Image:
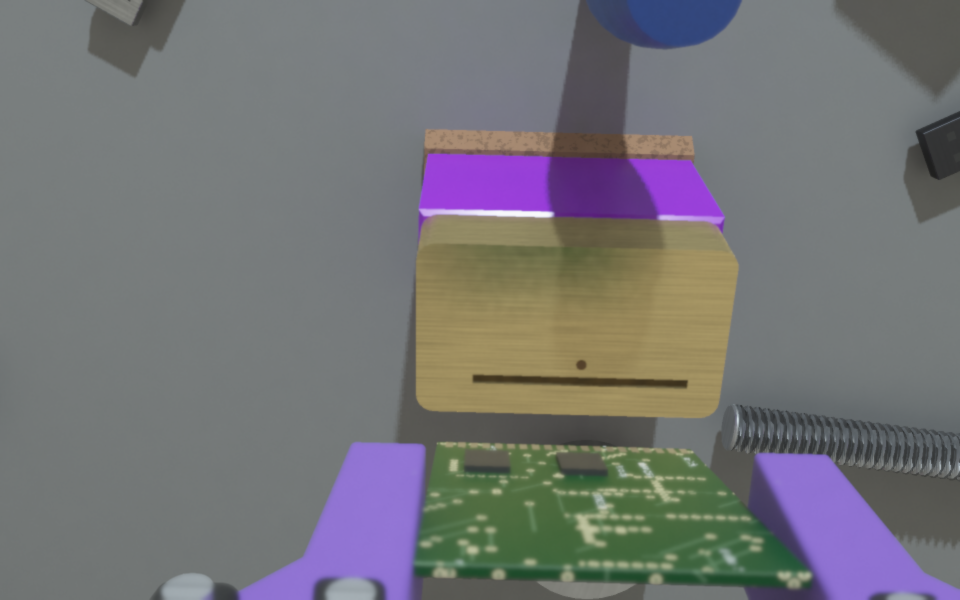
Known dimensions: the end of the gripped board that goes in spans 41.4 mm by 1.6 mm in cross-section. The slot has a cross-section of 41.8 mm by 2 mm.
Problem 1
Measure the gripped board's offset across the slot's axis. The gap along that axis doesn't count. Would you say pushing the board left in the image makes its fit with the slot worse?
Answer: Yes
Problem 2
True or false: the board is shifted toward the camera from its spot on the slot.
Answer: True
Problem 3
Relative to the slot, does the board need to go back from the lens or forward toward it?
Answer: Back from the lens, 6 mm.
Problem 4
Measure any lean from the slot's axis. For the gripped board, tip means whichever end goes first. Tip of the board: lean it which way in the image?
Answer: Right
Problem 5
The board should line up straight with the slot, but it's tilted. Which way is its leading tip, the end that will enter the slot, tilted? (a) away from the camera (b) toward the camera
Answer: a
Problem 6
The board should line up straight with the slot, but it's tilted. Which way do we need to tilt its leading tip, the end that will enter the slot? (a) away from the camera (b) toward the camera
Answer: b
